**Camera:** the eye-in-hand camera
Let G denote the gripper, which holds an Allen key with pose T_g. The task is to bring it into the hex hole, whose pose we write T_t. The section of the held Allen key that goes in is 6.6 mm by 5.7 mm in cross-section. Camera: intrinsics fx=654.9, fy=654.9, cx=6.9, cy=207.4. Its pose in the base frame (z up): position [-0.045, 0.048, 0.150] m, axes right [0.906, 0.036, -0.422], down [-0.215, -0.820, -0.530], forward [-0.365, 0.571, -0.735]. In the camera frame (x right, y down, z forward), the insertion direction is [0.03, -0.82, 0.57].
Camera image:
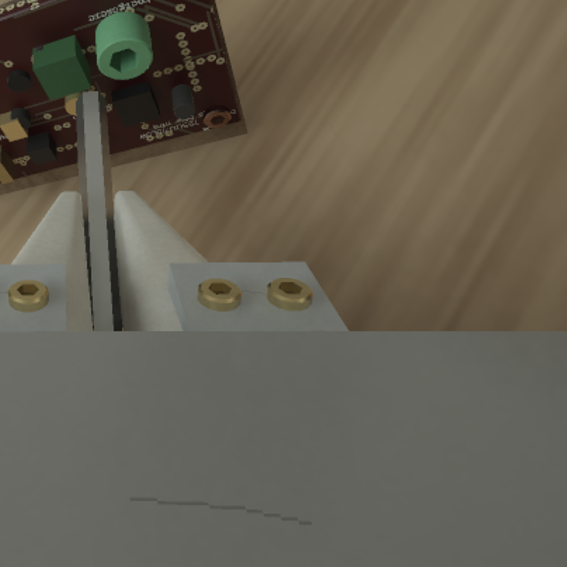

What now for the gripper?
Twist the Allen key 17° counterclockwise, as seen from its tail end. Move the Allen key 8 mm right and 5 mm closer to the camera. Then push it straight in.
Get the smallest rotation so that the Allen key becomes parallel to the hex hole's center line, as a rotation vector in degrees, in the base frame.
[0, 0, 0]
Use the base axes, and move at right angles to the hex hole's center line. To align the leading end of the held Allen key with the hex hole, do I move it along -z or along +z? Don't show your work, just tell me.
+z
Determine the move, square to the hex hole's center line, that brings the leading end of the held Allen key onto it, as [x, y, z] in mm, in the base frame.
[9.1, 0.0, 2.7]
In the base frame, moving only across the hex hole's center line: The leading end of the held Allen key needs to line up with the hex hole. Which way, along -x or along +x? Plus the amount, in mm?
+x, 9 mm
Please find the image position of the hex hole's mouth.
(124, 60)
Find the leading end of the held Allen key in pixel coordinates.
(90, 99)
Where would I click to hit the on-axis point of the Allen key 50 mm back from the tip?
(102, 303)
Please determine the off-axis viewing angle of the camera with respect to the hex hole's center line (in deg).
43°
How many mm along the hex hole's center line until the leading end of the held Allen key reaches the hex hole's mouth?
6 mm
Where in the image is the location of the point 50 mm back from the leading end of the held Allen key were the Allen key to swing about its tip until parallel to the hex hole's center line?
(102, 303)
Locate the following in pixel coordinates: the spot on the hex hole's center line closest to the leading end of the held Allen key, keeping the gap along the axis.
(126, 79)
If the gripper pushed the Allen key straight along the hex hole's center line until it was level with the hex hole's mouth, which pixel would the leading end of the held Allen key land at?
(89, 81)
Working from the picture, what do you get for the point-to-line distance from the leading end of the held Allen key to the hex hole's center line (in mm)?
9 mm
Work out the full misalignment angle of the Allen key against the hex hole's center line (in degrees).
0°
